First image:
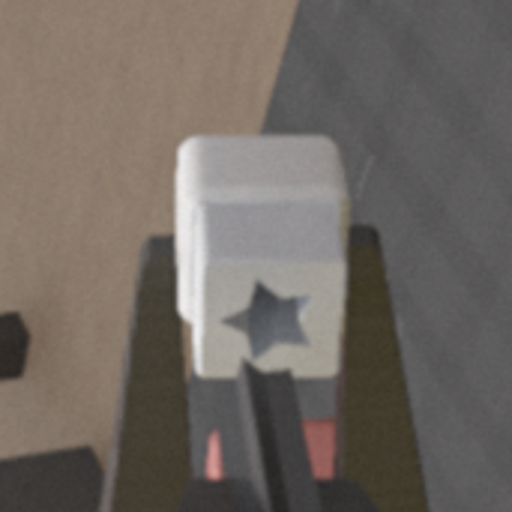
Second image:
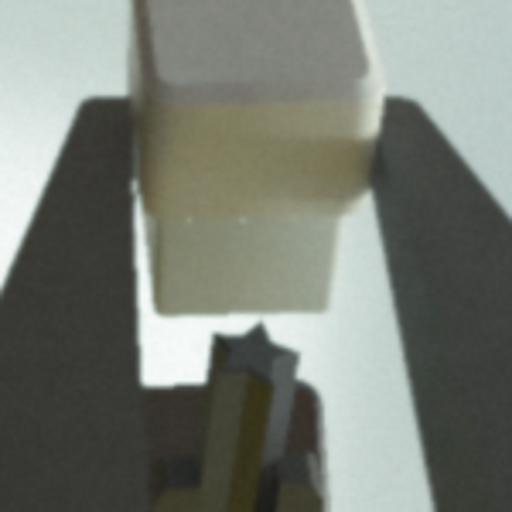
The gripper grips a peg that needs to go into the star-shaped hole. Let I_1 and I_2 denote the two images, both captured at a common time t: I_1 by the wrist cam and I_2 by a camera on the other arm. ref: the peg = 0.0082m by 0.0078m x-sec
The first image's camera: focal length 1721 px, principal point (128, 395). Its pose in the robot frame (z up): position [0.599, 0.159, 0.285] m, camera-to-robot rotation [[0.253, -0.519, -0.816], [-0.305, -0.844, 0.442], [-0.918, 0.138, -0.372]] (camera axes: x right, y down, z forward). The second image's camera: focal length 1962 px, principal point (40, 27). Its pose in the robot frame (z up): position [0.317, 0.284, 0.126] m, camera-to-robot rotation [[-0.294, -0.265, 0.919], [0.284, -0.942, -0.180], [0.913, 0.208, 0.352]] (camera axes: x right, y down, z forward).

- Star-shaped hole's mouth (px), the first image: (270, 321)
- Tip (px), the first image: (254, 388)
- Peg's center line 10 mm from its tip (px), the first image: (265, 448)
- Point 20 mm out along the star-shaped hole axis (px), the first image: (284, 435)
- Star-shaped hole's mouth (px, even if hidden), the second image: (233, 255)
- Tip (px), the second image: (253, 349)
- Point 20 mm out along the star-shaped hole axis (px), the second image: (221, 409)
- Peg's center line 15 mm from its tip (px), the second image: (235, 458)
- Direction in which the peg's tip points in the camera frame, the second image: [0.04, -0.78, -0.63]
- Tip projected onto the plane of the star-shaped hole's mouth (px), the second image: (262, 261)
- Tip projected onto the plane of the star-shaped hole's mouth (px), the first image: (248, 327)
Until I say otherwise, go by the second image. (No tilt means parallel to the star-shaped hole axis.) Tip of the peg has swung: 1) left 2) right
2
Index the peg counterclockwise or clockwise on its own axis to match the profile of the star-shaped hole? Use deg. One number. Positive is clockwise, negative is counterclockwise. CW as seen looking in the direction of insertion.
0
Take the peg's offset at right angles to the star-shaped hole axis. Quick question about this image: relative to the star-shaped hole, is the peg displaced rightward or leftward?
It's displaced rightward.
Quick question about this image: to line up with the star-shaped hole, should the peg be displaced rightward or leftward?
It should be displaced leftward.
